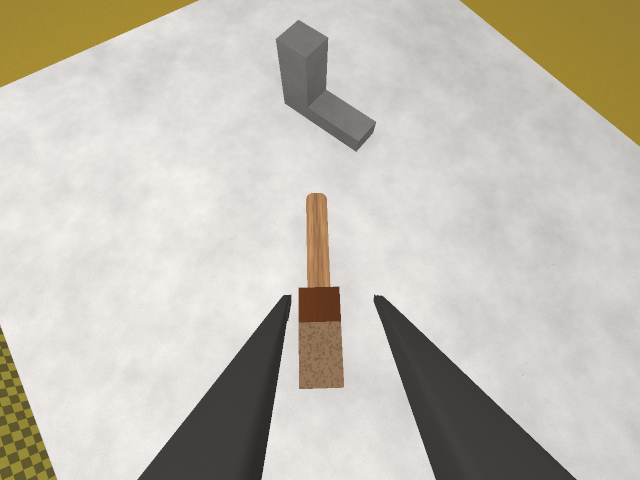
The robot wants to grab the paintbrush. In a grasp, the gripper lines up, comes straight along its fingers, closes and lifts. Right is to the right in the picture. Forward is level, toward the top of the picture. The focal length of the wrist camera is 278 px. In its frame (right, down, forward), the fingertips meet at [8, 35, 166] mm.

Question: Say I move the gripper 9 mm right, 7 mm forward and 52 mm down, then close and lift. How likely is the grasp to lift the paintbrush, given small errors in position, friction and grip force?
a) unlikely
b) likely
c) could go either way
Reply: a

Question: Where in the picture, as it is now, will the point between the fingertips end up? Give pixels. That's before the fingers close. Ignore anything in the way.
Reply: [339, 294]
